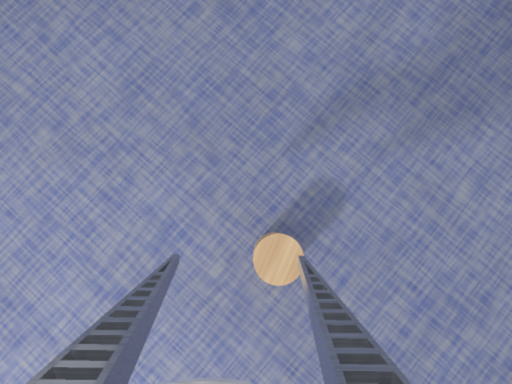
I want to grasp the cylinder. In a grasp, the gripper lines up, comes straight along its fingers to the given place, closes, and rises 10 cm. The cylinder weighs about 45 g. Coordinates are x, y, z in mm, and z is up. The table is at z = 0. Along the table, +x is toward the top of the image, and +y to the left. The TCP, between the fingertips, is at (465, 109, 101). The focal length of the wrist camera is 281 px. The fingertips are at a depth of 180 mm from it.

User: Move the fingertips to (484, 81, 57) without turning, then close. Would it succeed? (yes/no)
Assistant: no

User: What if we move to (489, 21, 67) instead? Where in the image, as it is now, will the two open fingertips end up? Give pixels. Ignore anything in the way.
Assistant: (305, 221) and (403, 222)

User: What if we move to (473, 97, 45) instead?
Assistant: (211, 241) and (301, 242)
